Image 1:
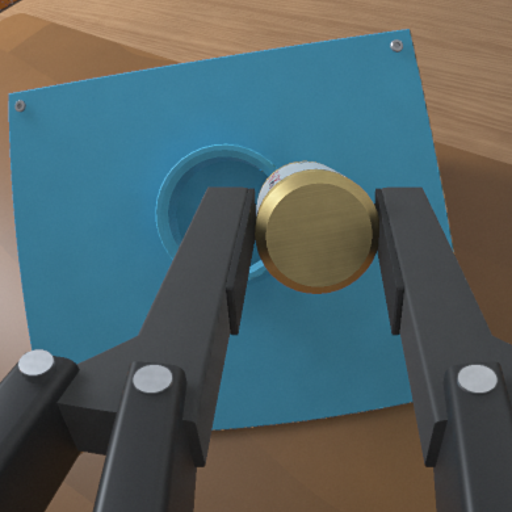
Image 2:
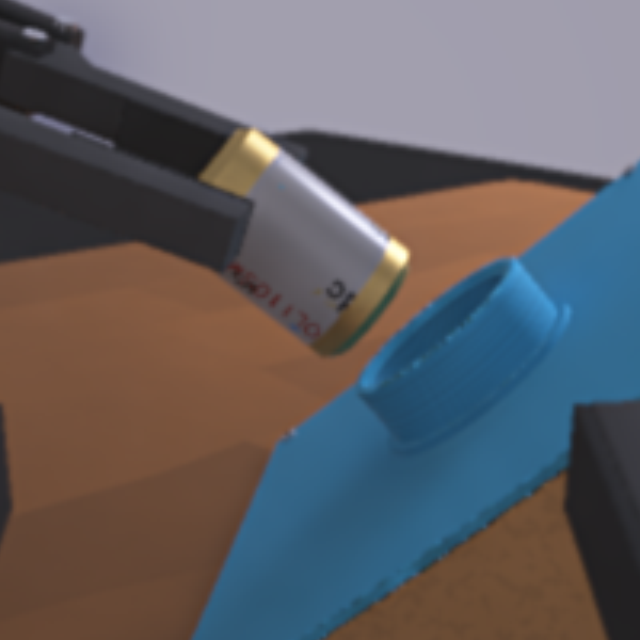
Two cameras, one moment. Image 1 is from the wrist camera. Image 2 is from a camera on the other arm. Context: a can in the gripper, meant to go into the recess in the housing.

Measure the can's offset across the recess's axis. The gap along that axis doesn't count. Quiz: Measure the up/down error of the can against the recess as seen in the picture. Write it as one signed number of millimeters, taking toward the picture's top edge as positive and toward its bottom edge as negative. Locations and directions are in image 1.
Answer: +1.7 mm
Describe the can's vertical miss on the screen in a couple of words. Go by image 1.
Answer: Too far up
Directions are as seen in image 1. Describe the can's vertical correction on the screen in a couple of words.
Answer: Move it down
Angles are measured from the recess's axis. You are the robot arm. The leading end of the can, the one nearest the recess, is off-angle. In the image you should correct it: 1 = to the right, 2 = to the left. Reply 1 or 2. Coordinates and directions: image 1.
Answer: 1
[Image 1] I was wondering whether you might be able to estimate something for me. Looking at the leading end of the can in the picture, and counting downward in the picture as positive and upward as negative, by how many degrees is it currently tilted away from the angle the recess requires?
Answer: -10°
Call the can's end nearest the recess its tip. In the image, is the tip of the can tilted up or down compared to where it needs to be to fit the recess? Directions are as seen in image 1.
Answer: up
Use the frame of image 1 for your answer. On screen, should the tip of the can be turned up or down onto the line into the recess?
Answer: down
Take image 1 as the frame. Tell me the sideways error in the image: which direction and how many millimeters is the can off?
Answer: Right, 22.4 mm
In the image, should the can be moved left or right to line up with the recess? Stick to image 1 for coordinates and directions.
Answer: Left
